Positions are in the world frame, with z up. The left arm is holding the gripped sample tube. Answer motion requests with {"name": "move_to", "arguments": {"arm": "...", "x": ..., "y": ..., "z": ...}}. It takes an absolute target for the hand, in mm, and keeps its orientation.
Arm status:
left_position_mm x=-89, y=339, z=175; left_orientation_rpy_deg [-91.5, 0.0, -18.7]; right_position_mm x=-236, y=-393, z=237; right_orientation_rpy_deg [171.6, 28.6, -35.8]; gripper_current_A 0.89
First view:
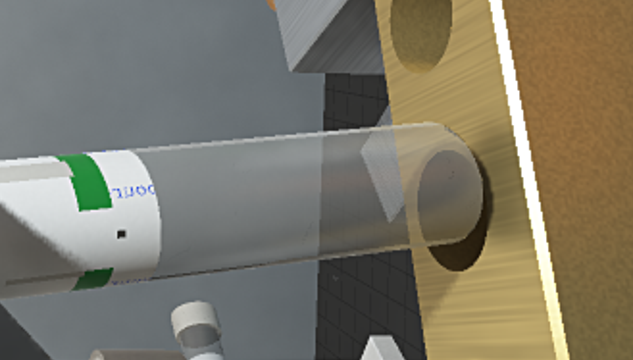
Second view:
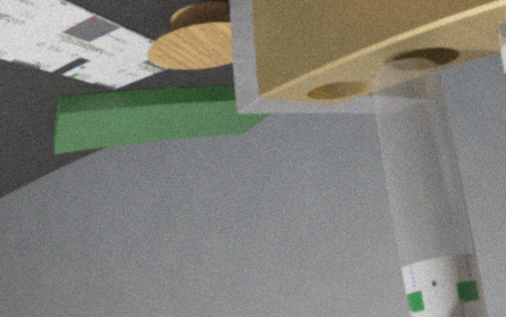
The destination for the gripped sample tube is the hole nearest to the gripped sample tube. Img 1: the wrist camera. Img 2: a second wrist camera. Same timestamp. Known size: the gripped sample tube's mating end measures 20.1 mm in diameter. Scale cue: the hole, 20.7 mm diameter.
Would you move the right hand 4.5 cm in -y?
{"name": "move_to", "arguments": {"arm": "right", "x": -236, "y": -438, "z": 237}}
